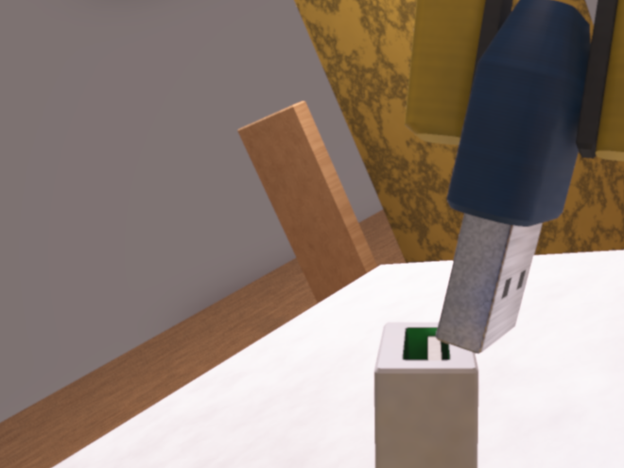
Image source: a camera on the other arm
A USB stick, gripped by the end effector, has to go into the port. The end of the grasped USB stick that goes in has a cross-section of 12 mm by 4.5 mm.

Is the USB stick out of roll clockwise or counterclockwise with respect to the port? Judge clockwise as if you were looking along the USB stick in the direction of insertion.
clockwise

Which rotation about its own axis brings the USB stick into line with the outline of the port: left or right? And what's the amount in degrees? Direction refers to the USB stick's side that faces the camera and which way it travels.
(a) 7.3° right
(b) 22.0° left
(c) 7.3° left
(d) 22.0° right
d

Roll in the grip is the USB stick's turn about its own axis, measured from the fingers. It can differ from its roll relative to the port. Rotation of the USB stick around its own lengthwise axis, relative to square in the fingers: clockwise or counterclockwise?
clockwise

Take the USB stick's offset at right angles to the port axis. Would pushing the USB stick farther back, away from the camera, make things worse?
No

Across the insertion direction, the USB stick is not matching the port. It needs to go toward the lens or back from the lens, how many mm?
Back from the lens, 10.1 mm.

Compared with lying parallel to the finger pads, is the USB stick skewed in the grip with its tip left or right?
left

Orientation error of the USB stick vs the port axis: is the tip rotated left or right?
left

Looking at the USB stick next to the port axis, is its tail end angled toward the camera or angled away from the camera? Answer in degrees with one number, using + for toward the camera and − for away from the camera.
1.3
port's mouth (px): (426, 342)
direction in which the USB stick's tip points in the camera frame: [-0.22, 0.96, 0.19]
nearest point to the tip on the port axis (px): (426, 307)
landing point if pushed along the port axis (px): (476, 373)
